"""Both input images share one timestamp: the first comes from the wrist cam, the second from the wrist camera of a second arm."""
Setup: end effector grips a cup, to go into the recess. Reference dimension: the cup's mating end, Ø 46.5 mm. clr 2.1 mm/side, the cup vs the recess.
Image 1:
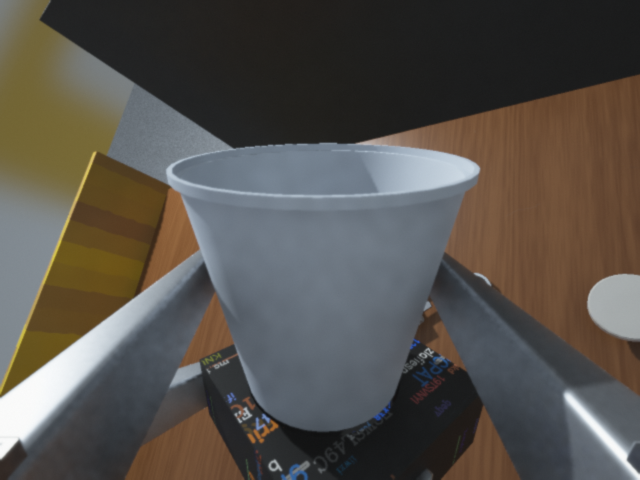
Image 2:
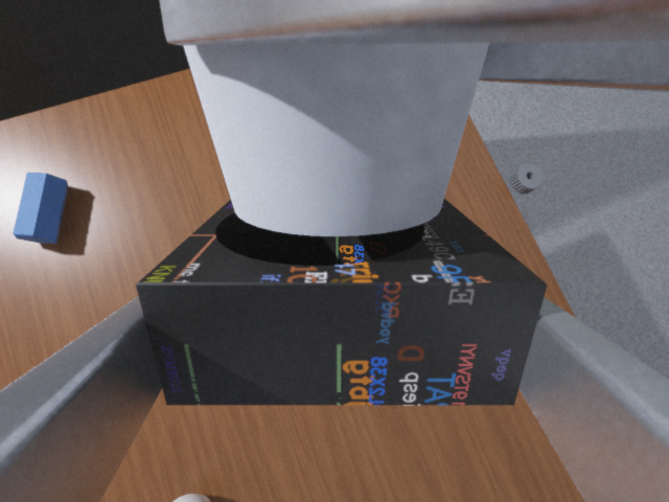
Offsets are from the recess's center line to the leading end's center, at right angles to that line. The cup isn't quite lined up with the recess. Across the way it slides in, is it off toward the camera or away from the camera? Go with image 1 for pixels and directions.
toward
